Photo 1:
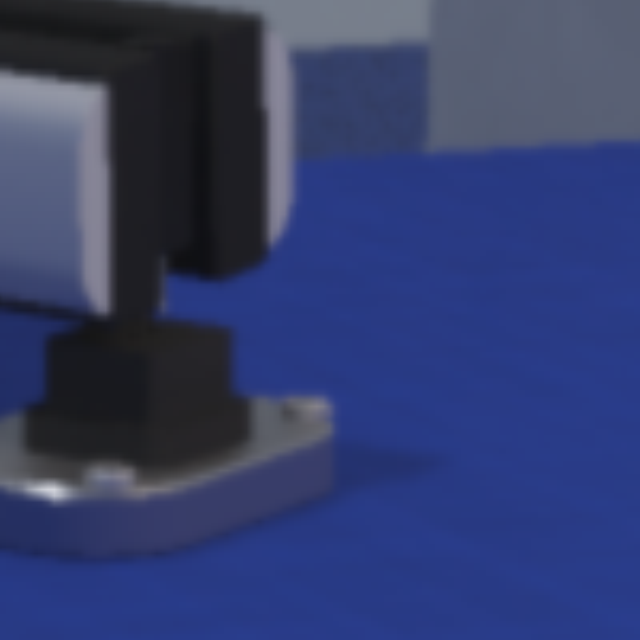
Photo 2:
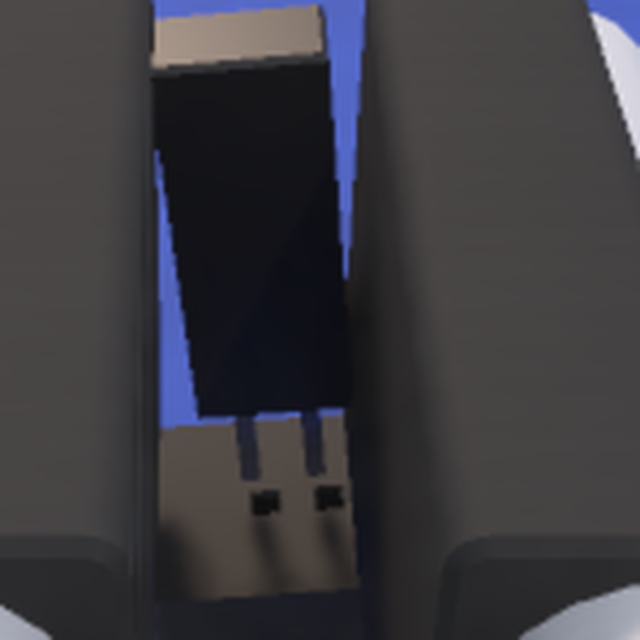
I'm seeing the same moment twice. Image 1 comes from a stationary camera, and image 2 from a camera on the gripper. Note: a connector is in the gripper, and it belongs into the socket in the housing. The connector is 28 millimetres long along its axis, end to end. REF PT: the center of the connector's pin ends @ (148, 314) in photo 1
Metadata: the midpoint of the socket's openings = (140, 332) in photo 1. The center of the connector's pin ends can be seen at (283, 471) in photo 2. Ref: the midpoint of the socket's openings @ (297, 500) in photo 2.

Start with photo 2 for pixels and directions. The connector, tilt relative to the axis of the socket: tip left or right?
right
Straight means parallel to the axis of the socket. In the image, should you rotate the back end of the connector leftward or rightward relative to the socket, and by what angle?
Rightward, 2°
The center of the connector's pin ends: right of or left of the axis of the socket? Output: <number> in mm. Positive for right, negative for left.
-1
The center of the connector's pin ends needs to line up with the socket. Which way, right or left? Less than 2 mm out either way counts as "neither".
neither
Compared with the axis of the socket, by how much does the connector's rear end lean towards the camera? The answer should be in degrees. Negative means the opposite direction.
+1
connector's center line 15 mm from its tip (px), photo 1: (152, 165)
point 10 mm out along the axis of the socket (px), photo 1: (142, 234)
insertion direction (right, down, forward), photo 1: [-0.02, 1.00, 0.06]
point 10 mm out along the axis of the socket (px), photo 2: (289, 364)
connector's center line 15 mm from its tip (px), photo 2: (260, 258)
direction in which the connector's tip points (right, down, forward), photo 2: [0.10, 0.76, 0.64]
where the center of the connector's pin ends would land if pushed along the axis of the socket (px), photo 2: (285, 494)
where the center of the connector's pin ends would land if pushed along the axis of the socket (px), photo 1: (147, 332)
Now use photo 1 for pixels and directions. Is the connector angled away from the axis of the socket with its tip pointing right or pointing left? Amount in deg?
0°
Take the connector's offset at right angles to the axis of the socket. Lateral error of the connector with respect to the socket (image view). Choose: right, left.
Right
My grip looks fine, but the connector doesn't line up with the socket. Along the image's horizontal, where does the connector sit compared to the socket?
To the right of it.
